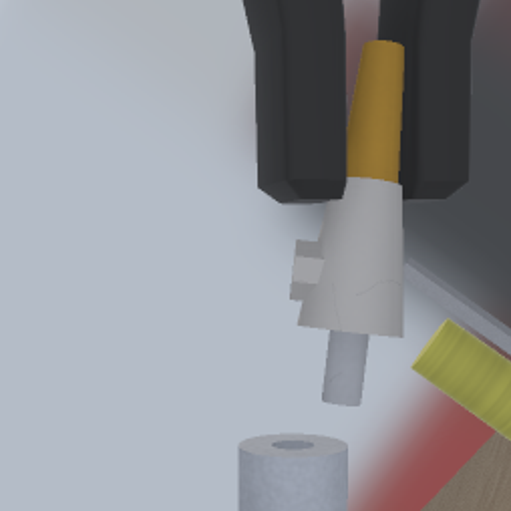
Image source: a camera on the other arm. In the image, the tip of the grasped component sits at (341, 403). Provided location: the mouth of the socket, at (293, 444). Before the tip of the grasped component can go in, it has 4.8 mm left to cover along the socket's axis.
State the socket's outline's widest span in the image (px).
43 px

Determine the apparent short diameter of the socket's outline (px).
9 px

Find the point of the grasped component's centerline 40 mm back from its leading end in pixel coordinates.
(380, 73)

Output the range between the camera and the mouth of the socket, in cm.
10.1 cm

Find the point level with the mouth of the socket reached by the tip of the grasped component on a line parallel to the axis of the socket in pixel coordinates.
(340, 441)

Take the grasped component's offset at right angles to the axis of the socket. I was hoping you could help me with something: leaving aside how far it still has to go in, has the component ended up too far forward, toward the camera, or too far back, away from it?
back

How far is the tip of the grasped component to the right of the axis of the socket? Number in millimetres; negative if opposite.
5.8

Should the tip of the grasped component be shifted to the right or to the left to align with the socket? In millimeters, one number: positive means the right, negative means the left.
-5.8

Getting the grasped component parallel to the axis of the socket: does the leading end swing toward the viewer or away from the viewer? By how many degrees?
away, 3 deg

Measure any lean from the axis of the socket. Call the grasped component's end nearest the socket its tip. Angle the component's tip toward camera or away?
away

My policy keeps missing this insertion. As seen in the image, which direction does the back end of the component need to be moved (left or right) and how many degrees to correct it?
Left, 6 degrees

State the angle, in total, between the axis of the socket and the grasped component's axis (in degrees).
7 deg
